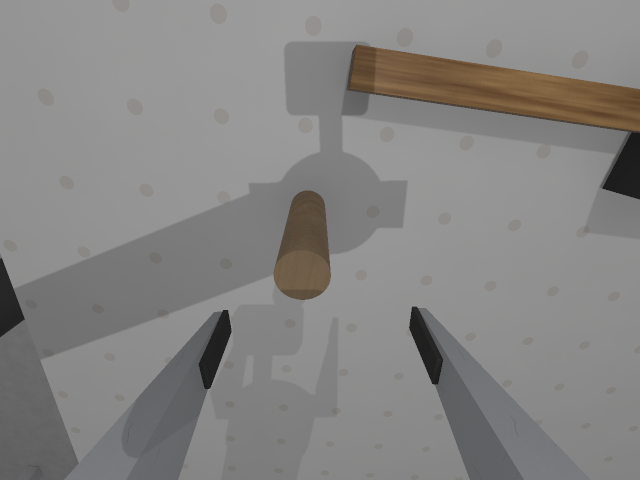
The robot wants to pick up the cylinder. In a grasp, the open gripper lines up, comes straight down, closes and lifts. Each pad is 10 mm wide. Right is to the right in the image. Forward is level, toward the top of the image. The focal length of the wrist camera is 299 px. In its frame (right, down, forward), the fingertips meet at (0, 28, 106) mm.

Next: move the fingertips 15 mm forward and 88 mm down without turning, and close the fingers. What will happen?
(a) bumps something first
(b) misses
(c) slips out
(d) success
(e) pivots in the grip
c

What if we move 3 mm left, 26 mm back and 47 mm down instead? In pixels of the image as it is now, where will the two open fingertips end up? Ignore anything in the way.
(254, 301) and (373, 299)

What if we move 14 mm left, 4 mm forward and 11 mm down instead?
(201, 293) and (367, 290)
